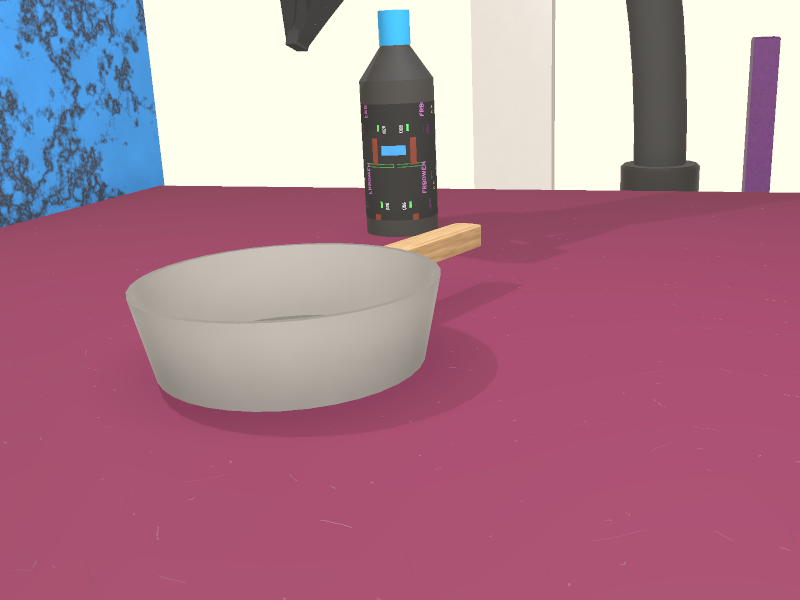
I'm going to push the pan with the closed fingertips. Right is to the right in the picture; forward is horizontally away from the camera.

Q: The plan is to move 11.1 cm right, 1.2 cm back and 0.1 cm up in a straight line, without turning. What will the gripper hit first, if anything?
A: Nothing
